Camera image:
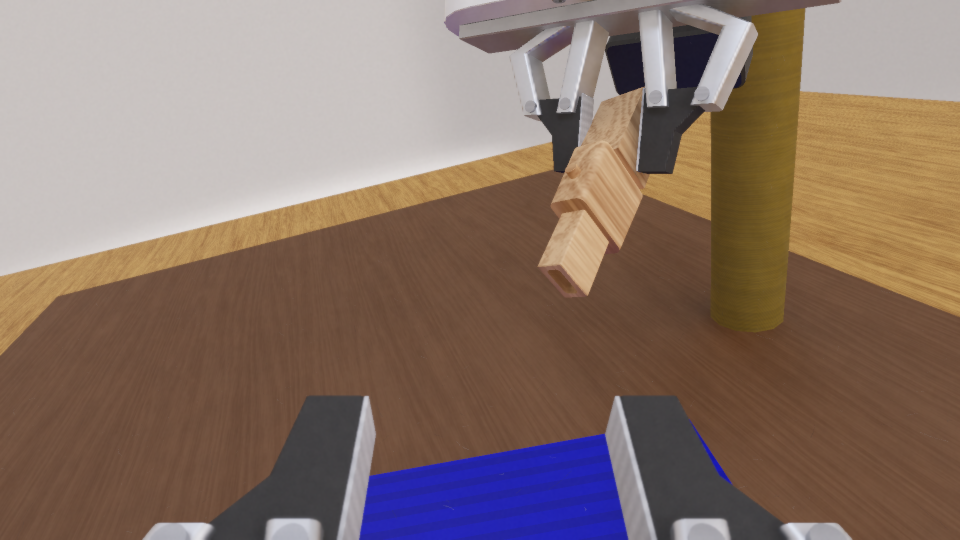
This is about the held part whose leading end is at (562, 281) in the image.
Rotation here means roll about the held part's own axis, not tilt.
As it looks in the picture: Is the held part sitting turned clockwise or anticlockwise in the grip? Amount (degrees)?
Anticlockwise, 16°
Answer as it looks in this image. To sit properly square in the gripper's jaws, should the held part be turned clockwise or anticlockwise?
Clockwise
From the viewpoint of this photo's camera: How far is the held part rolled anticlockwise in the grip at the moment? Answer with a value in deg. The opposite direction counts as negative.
+16
